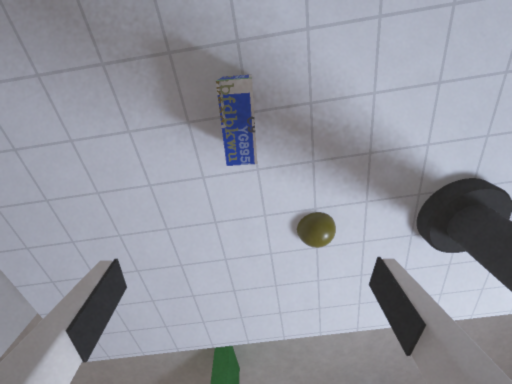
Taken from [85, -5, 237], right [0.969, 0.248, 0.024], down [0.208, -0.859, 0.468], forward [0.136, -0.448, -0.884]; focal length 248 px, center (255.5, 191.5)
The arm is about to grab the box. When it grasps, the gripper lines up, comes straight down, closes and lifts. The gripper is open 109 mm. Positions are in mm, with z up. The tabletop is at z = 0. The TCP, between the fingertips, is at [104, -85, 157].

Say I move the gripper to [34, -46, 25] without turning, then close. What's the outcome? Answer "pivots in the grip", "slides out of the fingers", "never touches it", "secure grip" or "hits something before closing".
hits something before closing
